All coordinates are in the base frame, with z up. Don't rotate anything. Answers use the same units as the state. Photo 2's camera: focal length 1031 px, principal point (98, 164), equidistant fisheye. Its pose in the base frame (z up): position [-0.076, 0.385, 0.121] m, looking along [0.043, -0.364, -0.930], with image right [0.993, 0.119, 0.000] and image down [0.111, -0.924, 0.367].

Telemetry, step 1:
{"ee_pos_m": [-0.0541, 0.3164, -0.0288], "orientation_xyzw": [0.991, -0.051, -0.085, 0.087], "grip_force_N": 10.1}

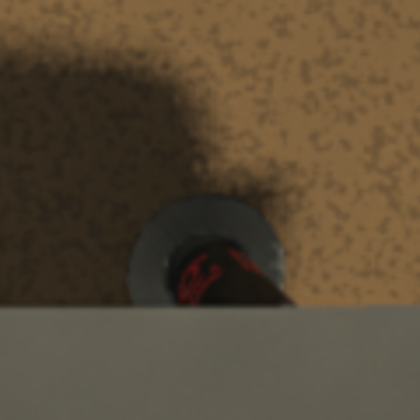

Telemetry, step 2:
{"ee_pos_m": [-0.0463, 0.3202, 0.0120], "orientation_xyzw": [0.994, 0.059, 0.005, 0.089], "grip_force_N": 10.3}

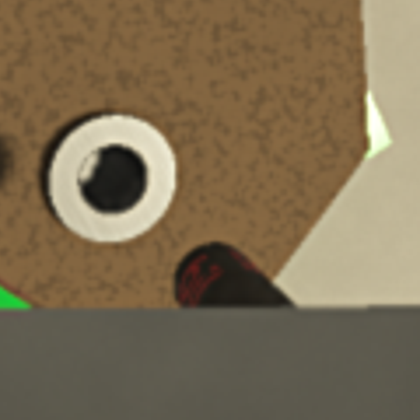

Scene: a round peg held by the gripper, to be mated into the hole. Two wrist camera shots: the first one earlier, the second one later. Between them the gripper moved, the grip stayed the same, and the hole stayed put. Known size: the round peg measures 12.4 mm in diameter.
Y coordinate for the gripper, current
0.3202

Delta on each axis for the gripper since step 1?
[0.0078, 0.0038, 0.0408]
